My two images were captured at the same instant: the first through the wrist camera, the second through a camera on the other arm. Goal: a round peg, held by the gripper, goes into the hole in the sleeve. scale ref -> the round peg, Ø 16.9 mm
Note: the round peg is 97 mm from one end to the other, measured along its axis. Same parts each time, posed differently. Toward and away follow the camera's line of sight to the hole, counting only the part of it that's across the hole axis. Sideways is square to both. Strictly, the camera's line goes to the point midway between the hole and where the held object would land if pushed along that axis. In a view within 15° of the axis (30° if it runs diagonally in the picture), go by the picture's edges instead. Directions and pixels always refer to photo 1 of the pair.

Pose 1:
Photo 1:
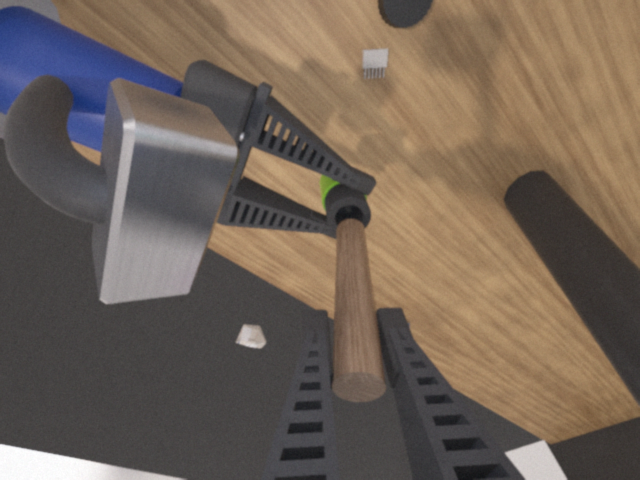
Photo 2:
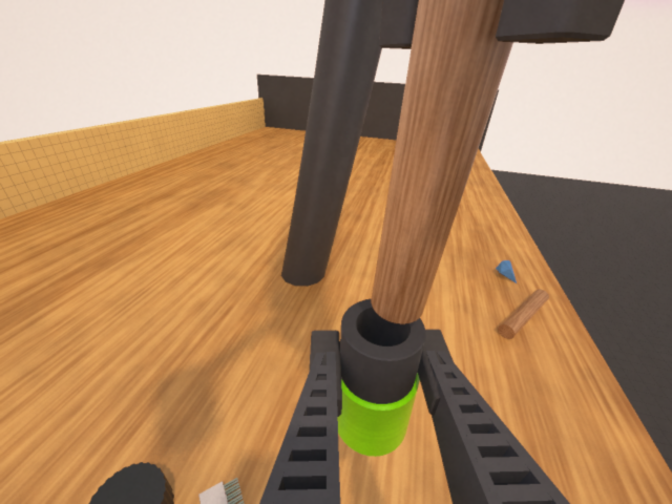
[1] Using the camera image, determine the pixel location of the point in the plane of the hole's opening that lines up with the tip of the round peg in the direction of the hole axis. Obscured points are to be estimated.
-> x=348, y=224

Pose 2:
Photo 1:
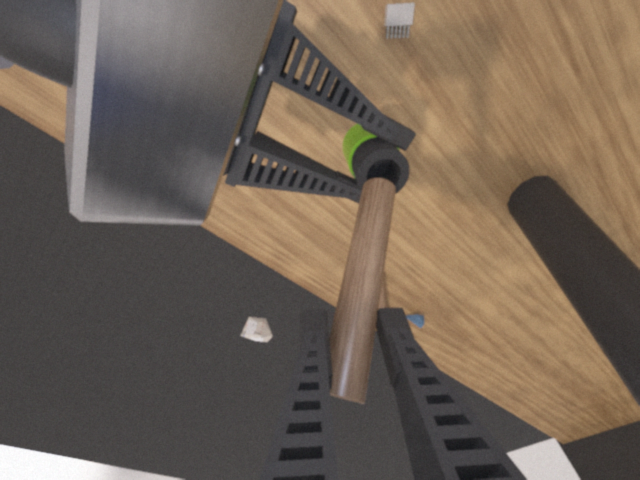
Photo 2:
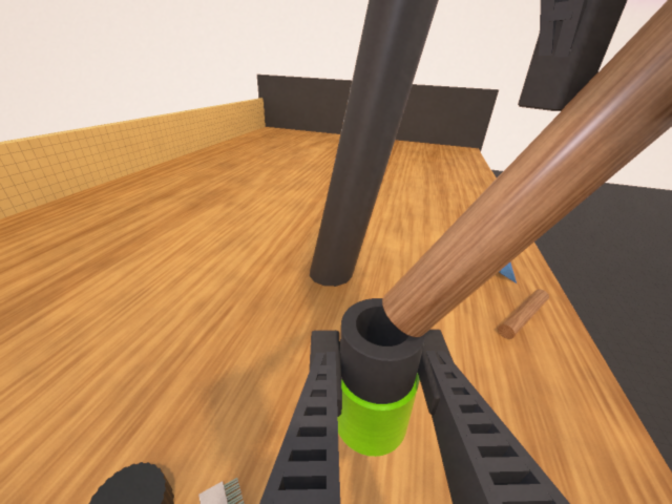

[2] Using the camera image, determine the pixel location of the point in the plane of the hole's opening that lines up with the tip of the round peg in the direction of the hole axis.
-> x=376, y=185
